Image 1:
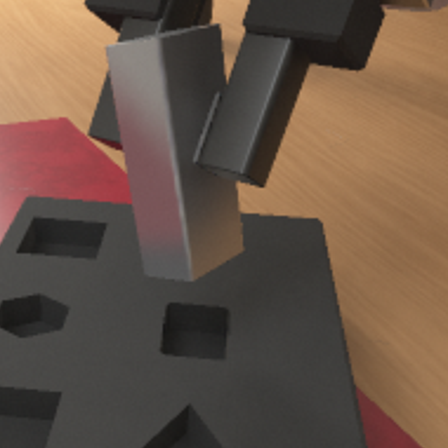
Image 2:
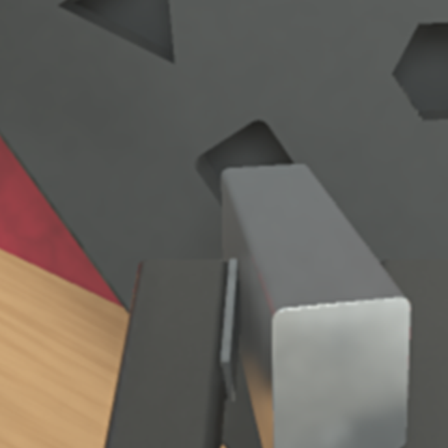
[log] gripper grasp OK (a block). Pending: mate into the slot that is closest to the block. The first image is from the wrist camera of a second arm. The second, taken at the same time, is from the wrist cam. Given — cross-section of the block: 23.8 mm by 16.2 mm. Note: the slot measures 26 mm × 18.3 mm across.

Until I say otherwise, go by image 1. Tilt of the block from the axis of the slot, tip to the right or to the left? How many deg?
13 deg right
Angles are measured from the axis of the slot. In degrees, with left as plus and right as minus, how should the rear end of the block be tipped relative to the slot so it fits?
-13°
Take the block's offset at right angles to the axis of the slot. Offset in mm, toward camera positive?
-2.9 mm
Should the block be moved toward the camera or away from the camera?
toward the camera
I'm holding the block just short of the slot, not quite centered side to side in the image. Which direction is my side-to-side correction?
Rightward.
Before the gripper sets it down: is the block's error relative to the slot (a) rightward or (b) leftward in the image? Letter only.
b
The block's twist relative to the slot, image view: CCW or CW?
CW
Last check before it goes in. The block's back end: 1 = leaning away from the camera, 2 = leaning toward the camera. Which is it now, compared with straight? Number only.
1
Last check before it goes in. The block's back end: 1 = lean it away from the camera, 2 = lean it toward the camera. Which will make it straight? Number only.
2
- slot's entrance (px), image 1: (196, 329)
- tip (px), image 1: (194, 262)
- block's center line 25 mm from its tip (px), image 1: (181, 166)
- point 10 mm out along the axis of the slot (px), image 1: (199, 299)
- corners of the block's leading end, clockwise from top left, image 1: (142, 275), (197, 245), (245, 249), (192, 282)
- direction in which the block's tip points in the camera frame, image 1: [0.17, 0.87, 0.47]
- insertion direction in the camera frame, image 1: [-0.03, 0.77, 0.63]
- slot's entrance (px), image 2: (260, 189)
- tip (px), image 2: (265, 227)
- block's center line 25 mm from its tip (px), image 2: (292, 287)
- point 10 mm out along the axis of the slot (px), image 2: (254, 204)
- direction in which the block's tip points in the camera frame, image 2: [-0.21, -0.18, 0.96]
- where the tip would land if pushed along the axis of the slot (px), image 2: (276, 195)
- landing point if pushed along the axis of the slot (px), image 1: (188, 323)
